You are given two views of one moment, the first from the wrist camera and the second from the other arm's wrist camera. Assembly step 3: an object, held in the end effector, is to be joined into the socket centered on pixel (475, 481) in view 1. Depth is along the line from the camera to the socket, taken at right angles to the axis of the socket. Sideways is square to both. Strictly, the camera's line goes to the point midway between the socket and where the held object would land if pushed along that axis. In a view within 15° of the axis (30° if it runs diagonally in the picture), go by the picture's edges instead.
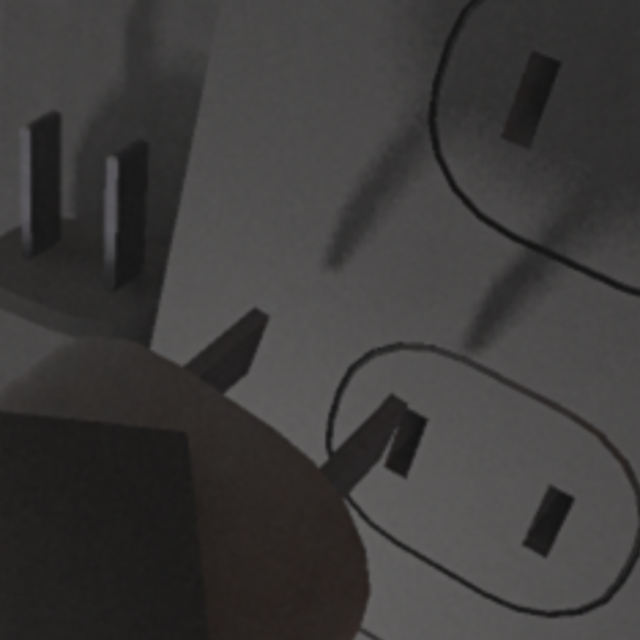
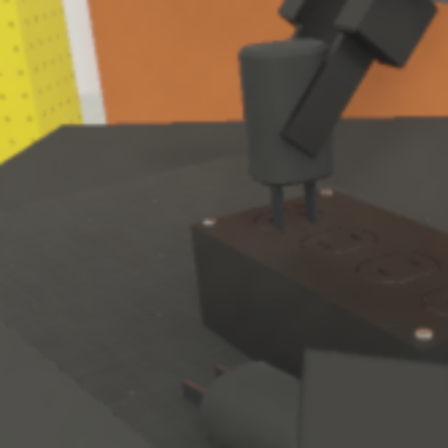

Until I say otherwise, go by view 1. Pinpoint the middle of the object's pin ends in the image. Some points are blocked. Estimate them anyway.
(319, 380)
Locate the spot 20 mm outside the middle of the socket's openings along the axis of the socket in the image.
(359, 623)
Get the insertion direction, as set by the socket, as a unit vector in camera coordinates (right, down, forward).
[0.62, -0.43, 0.66]
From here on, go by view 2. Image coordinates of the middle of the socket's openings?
(338, 240)
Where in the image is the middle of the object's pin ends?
(296, 226)
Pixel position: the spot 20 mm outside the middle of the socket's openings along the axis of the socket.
(336, 185)
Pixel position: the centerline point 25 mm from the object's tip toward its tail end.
(291, 156)
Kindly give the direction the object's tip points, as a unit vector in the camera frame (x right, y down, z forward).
[0.04, 0.91, 0.41]
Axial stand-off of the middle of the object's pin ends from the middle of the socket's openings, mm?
6.3 mm
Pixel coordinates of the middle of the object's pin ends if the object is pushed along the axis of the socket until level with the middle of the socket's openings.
(297, 244)
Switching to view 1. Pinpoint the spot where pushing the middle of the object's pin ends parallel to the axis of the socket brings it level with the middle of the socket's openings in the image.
(357, 344)
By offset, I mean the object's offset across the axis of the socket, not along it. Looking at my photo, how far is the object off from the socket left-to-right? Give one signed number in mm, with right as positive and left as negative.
-14.3 mm
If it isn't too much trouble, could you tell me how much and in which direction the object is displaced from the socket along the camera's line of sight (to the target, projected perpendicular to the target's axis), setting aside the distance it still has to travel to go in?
2.7 mm toward the camera
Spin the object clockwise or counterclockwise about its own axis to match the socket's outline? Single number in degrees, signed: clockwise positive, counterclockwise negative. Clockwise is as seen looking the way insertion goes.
-5
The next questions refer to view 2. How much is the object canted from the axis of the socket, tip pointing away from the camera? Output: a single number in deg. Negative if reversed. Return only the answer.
0
